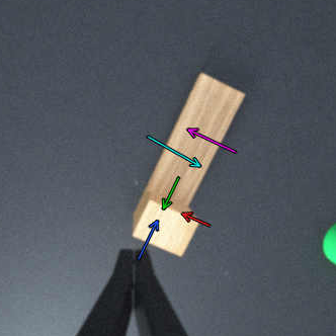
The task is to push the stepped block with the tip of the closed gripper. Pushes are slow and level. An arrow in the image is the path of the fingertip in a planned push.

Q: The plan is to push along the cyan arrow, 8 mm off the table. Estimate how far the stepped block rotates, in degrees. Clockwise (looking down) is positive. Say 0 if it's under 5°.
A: 43
